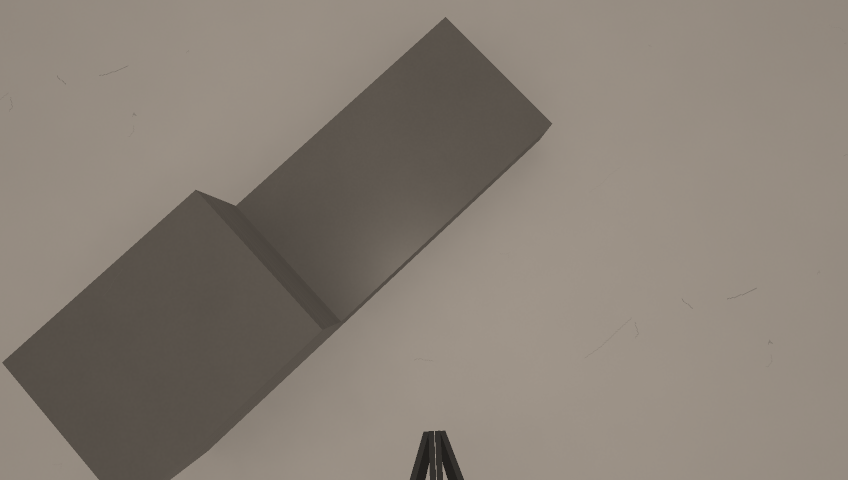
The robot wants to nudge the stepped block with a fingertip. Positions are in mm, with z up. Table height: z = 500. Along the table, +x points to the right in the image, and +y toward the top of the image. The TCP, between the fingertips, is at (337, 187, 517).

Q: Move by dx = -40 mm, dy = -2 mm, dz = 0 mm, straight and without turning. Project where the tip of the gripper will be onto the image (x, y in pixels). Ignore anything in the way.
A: (302, 450)

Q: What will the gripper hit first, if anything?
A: Nothing

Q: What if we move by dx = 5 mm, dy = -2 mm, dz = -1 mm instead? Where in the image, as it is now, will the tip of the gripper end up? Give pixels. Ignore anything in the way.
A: (452, 450)
